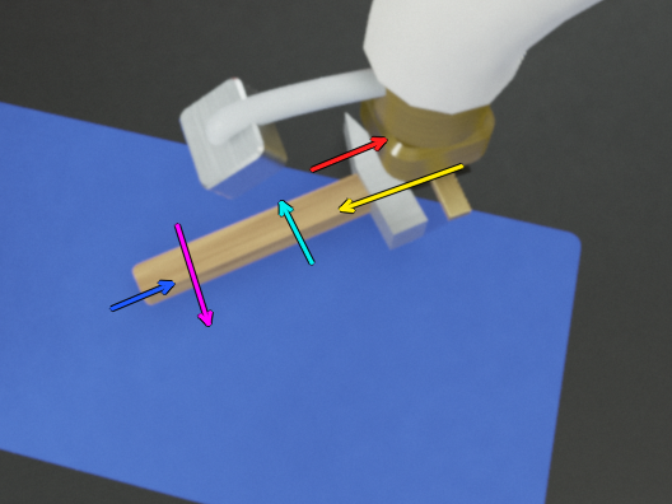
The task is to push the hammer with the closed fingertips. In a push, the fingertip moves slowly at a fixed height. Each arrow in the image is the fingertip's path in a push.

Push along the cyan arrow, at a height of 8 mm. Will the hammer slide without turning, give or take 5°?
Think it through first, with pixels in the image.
The push goes from (311, 262) to (281, 202).
In the image, it goes mostly up.
The center of mass is at (369, 193).
The push's line passes left of the center of mass.
Pushing up, left of the center of mass, turns it clockwise.
Answer: No.
